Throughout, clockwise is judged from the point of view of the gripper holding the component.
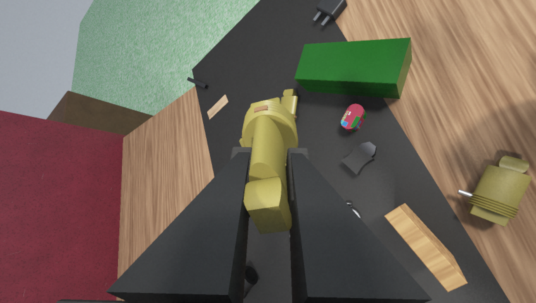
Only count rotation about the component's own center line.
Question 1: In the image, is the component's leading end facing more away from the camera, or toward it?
away

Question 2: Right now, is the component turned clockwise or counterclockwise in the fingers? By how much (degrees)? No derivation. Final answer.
counterclockwise, 15°
